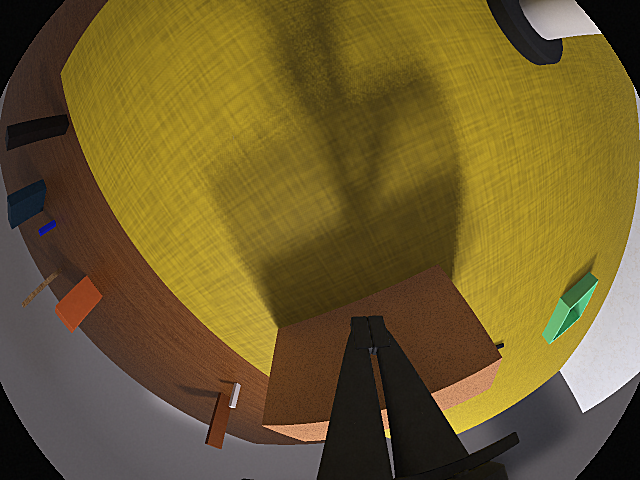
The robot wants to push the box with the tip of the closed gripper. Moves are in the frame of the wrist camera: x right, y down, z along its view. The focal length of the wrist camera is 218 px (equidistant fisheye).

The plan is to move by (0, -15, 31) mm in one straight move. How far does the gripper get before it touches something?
All the way

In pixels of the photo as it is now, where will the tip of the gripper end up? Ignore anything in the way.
(357, 283)

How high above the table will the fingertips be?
18 mm

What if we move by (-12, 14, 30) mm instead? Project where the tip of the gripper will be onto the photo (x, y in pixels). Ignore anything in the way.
(339, 323)

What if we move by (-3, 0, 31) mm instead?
(352, 304)

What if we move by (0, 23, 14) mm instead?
(359, 344)

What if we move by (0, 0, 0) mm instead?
(365, 320)

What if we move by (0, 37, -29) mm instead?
(371, 404)

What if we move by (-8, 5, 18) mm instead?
(347, 318)

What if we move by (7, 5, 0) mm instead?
(378, 328)
